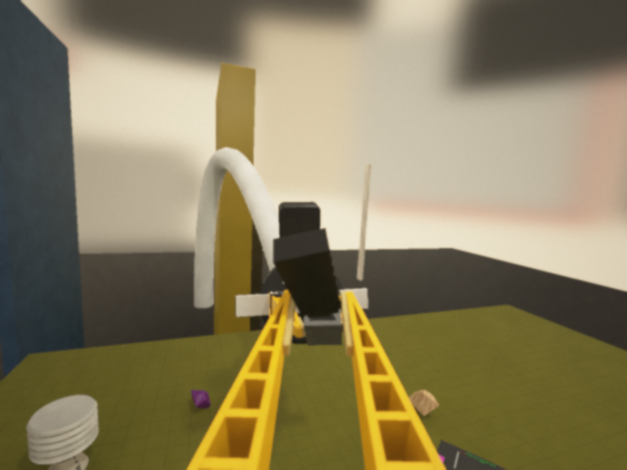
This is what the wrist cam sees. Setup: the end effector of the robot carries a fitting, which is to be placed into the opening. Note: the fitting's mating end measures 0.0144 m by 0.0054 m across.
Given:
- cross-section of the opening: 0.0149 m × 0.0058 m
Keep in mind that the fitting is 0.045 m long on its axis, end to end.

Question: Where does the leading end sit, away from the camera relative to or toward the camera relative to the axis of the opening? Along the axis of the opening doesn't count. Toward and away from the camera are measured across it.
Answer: toward

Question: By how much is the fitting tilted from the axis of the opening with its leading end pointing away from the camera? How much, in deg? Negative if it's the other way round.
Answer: -1

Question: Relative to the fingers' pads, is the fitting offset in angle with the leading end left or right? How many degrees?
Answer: right, 11°

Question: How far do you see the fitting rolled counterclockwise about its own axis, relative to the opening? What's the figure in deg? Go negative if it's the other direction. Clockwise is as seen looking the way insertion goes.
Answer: 6

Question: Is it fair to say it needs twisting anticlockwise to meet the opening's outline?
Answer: No

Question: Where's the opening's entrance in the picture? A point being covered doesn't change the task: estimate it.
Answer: (322, 315)

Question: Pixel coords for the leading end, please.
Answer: (323, 310)

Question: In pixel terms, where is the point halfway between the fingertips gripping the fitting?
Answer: (318, 295)

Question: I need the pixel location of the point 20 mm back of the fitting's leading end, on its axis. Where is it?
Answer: (314, 285)

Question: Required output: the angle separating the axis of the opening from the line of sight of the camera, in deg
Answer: 30°

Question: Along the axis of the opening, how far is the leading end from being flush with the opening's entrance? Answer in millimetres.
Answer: 28.2 mm

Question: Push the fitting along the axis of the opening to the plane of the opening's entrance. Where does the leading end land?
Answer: (326, 339)

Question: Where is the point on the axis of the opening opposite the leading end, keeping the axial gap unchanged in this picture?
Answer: (319, 285)
